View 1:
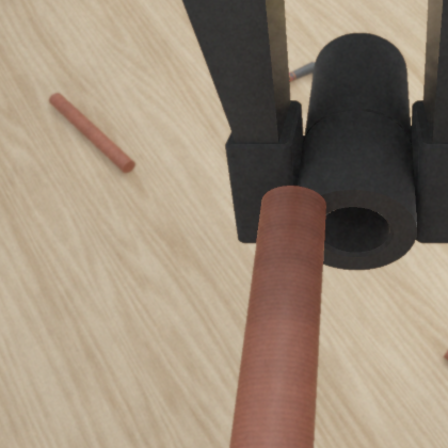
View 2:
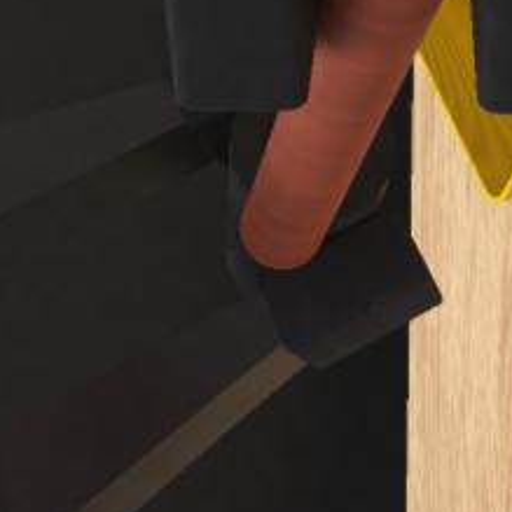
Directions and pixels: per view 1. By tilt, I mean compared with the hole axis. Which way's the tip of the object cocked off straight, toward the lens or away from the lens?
Toward
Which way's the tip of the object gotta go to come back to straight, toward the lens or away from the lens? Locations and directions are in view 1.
Away
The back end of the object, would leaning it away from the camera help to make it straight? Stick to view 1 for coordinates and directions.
No
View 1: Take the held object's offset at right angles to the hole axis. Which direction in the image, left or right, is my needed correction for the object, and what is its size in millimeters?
Right, 9.1 mm
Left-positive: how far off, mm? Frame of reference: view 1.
9.1 mm
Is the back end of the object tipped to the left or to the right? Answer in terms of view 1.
right
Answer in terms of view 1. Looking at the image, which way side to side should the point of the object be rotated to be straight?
Right
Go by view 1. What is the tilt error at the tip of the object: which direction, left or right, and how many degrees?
Left, 2°
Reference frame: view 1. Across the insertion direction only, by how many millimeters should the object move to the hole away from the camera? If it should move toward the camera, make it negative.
+6.8 mm
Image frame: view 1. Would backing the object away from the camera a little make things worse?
No
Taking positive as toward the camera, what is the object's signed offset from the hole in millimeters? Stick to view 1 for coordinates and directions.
+6.8 mm
